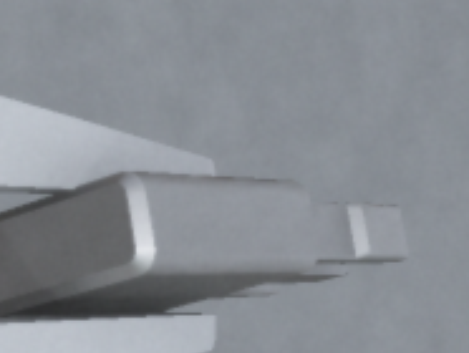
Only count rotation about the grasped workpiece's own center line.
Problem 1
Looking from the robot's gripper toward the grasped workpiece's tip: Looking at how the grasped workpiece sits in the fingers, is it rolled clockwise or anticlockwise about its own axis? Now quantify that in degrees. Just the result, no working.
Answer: 13° anticlockwise
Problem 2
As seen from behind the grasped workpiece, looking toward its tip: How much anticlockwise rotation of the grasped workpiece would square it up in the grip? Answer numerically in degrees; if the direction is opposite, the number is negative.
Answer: -13
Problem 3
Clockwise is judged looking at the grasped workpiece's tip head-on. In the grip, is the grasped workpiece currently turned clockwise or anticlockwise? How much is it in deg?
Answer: 13° clockwise
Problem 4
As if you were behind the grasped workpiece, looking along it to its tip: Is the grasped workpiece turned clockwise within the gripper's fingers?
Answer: no
